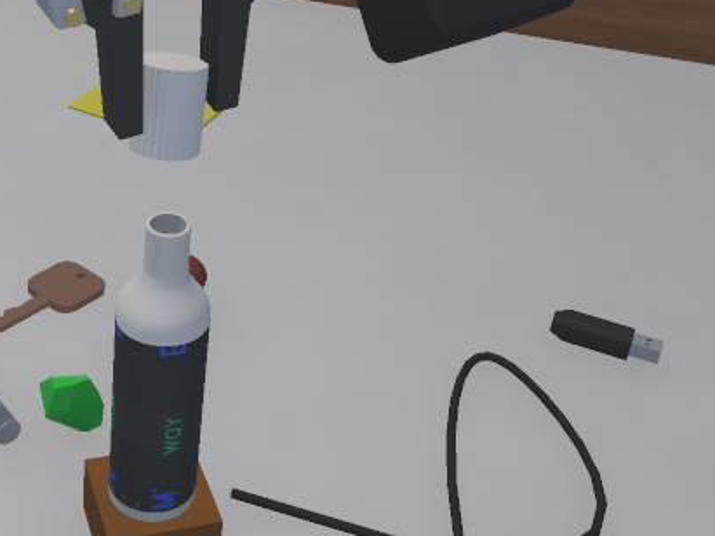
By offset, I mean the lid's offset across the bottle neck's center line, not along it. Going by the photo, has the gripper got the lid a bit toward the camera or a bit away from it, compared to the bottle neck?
A bit away from the camera, 5 mm.

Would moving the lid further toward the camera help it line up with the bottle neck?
Yes

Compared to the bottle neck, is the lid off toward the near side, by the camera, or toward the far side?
Toward the far side, 5 mm.

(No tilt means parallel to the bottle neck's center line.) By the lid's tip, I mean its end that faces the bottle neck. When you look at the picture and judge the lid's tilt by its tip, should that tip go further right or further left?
The tip should go further right.

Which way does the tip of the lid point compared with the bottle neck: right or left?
Left

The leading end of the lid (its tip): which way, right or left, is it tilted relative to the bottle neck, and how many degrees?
Left, 2°

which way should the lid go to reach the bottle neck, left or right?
right

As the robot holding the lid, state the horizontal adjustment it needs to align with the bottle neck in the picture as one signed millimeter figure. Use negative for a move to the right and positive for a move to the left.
-2 mm

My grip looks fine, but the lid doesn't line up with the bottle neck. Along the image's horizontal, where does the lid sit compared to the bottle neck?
To the left of it.

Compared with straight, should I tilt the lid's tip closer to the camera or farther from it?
Farther from the camera.
